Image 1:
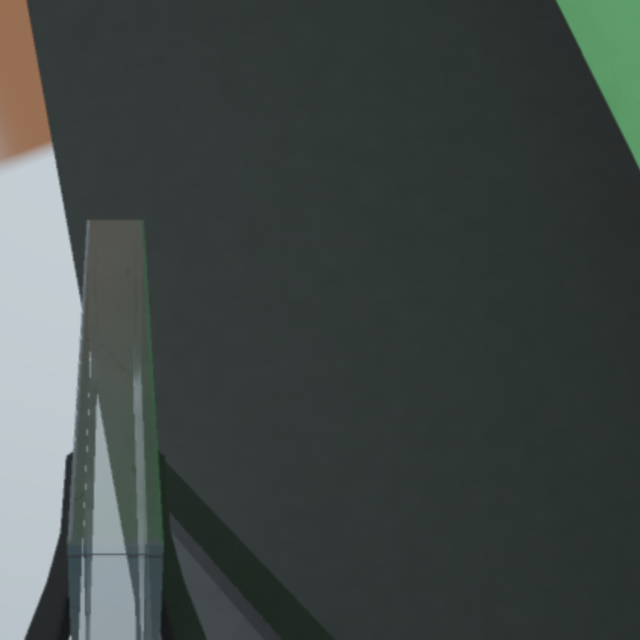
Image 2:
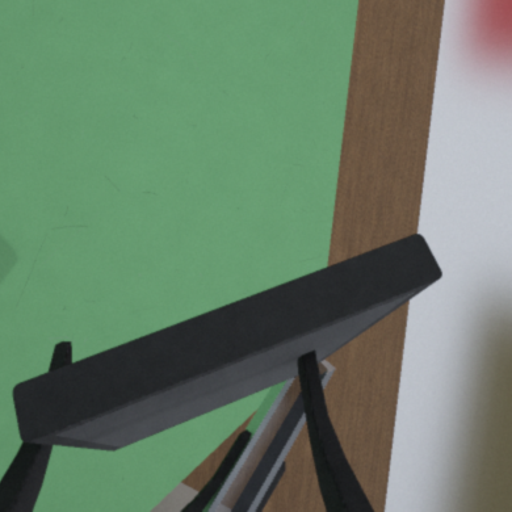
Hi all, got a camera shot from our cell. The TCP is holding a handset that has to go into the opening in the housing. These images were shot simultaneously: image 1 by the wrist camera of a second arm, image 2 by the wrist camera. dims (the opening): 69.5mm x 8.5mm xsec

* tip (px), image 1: (242, 567)
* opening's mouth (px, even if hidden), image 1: (115, 514)
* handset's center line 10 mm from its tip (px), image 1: (241, 604)
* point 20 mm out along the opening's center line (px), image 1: (115, 581)
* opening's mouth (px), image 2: (267, 450)
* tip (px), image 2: (209, 397)
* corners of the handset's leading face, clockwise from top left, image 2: (104, 425), (299, 347), (308, 371), (110, 452)
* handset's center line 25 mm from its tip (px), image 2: (211, 391)
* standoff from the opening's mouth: 13.1 mm
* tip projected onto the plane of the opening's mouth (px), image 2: (204, 403)
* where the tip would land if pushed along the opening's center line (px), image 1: (247, 522)
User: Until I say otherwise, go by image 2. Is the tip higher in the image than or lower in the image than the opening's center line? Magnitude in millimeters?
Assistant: higher, 13.6 mm
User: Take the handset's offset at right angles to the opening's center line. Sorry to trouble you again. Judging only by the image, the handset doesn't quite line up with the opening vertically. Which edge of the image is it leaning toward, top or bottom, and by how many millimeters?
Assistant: Top, 13.6 mm
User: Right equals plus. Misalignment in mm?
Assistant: -21.3 mm
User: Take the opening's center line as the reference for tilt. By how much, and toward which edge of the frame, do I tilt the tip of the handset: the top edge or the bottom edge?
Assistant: 4° toward the bottom edge
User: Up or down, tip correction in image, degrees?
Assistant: Down 4°
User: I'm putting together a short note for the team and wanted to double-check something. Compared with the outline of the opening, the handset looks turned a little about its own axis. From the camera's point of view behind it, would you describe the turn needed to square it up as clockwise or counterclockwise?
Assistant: Counterclockwise
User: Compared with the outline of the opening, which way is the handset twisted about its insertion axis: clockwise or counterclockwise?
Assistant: It's twisted clockwise.
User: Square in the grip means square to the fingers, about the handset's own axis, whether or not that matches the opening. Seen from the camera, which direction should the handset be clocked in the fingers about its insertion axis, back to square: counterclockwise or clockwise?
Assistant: clockwise
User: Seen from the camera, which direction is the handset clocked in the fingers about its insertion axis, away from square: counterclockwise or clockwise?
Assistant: counterclockwise
